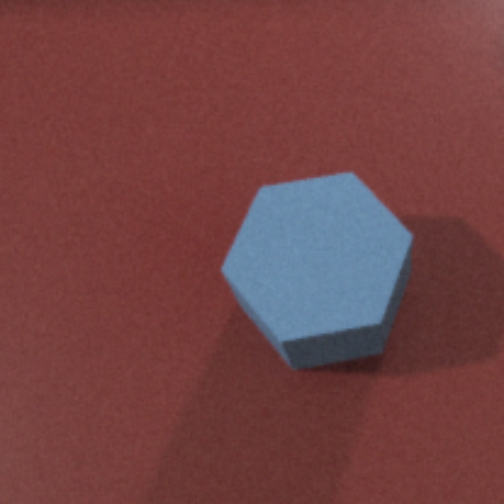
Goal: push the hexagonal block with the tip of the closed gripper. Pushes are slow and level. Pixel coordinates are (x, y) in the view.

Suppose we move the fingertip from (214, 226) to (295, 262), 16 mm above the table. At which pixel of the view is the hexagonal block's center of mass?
(322, 271)

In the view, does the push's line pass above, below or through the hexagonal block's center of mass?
Through it

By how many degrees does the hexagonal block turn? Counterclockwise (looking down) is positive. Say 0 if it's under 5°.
0
